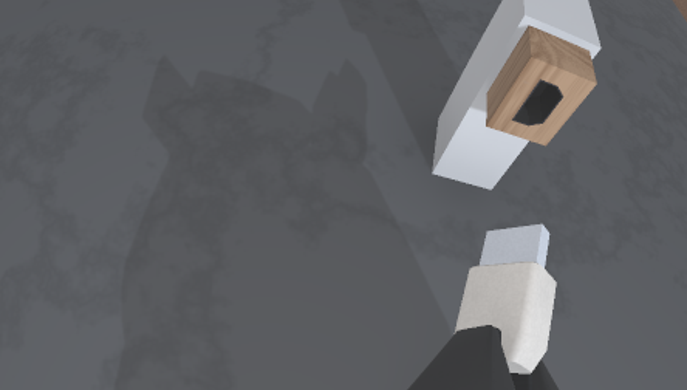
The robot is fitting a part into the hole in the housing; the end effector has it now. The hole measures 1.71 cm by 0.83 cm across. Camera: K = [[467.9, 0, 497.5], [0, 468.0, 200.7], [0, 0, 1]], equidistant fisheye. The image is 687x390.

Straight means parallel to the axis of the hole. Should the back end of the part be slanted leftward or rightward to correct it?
It should be slanted rightward.
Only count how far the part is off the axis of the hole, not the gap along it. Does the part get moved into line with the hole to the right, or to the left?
right
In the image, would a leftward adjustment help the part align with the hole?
No
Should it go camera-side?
Yes.
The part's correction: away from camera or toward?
Toward the camera.
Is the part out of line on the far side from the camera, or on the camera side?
On the far side from the camera, 12.5 mm.
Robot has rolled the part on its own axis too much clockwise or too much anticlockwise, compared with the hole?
clockwise
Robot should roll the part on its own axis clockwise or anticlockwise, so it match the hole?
anticlockwise
